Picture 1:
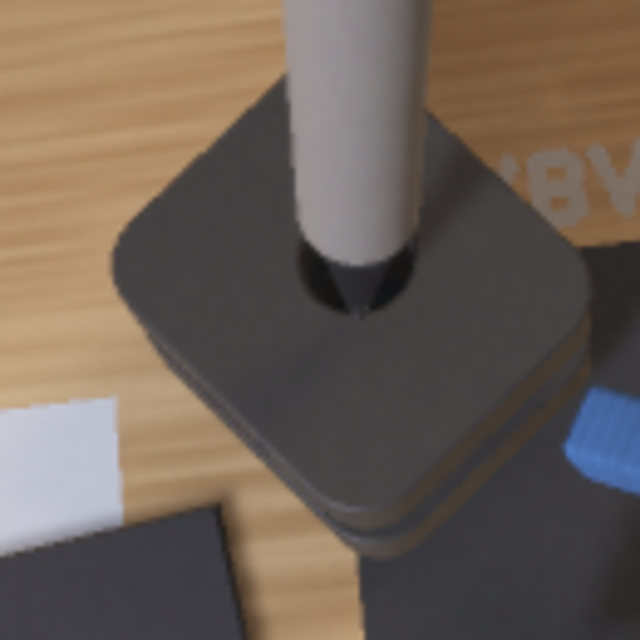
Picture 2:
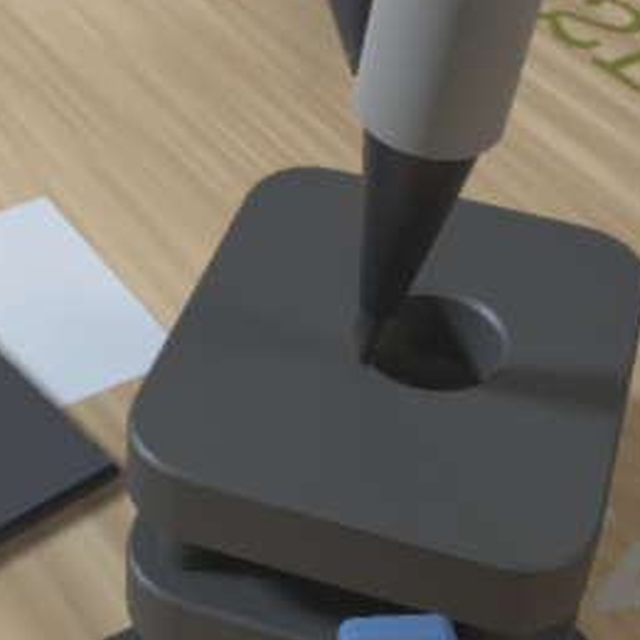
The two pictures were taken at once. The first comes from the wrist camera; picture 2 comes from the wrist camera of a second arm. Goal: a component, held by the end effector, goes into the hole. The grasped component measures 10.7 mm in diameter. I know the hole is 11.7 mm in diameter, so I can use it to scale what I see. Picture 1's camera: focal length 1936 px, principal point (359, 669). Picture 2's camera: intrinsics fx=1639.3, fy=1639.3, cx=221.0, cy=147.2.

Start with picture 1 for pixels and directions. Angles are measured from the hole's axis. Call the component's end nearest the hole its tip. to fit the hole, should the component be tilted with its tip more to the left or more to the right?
right
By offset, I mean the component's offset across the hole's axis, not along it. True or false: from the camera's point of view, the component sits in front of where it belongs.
True
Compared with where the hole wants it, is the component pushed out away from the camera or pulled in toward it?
Pulled in
